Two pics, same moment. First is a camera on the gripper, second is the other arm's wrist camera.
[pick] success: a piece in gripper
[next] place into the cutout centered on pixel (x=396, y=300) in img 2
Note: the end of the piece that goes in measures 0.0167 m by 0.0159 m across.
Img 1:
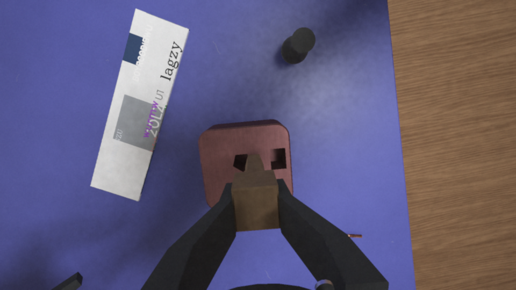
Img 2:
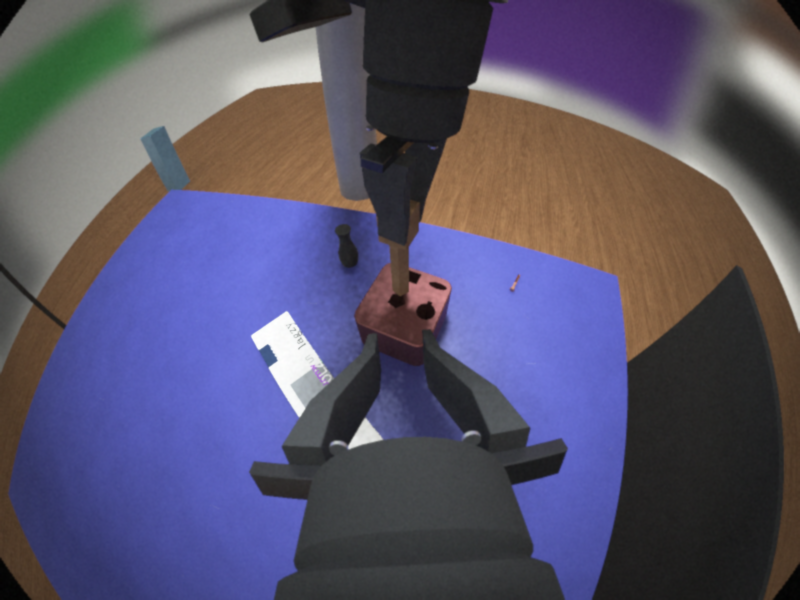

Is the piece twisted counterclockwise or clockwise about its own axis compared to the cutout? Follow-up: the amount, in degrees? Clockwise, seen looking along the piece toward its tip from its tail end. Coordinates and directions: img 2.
clockwise, 1°

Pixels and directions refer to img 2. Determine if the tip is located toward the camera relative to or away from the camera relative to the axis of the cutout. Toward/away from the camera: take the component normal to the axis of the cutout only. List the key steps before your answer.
Img 2: tip at [401, 289], cutout at [396, 300]
Img 1: tip at [254, 162], cutout at [242, 162]
Let g be the gap along the axis, d the offset away from img 2's camera, and s the offset to the right in img 2
s ≈ 4.7 mm
In img 2 it looks 11.5 mm out along the axis: 0.55 g + 0.83 d - 0.01 s = 11.5
In img 1 it looks -1.7 mm out along the axis: 0.24 g - 0.63 d + 0.74 s = -1.7
Solving: g = 5.5 mm, d = 10.3 mm
Final answer: away
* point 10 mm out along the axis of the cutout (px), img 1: [241, 165]
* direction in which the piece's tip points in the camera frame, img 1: [-0.02, -0.19, 0.98]
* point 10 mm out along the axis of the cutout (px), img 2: [396, 295]
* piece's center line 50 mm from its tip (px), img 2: [399, 255]
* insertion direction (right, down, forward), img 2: [0.02, 0.56, 0.83]
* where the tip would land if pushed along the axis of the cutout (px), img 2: [401, 292]
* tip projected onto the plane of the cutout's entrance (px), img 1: [254, 160]

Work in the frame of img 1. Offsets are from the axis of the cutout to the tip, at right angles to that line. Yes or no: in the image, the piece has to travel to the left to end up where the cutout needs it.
Yes

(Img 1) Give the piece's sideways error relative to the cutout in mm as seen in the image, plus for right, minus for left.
+11.2 mm
